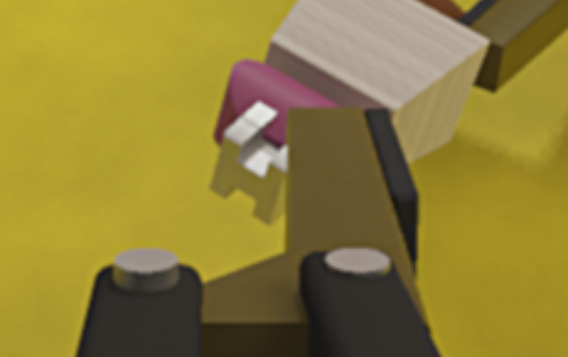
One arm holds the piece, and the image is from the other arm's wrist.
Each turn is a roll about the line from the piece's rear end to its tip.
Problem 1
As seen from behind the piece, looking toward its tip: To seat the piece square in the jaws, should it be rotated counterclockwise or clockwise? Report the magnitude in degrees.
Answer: 10.3 degrees clockwise

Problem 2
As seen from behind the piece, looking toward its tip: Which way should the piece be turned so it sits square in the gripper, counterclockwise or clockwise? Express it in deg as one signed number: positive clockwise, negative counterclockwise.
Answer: 10.3

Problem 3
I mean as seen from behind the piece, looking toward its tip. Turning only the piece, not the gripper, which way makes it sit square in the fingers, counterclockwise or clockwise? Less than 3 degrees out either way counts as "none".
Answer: Clockwise
